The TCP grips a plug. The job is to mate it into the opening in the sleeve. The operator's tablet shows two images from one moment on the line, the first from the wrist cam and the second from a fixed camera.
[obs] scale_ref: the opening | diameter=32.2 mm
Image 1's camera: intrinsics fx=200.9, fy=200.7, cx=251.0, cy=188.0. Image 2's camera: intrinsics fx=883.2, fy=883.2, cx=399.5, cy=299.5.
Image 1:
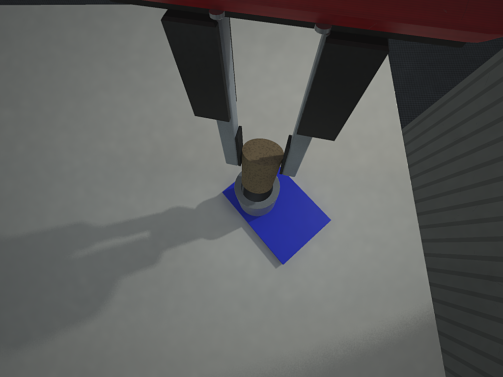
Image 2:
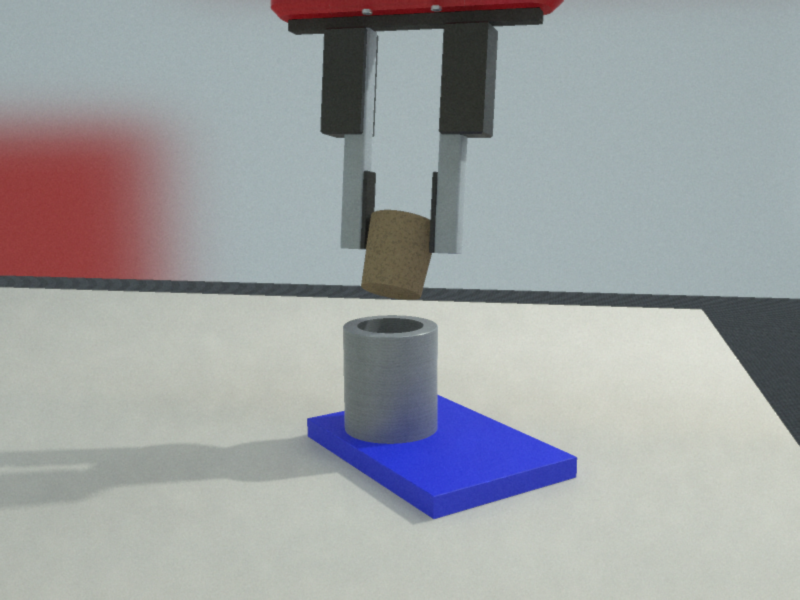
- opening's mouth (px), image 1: (257, 186)
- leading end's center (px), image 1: (257, 181)
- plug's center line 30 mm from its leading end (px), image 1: (262, 156)
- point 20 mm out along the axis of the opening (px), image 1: (256, 180)
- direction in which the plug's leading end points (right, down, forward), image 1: [-0.11, 0.64, 0.76]
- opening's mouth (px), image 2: (390, 325)
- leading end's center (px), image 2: (390, 291)
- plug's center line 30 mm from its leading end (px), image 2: (402, 232)
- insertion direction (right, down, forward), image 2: [0.01, 0.98, 0.20]
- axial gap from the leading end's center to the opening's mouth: 16.5 mm
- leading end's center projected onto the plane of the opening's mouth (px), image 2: (391, 325)
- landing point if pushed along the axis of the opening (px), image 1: (257, 186)
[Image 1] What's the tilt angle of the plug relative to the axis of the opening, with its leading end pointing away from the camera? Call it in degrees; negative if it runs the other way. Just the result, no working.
-25
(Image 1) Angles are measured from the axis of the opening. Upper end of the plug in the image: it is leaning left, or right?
right
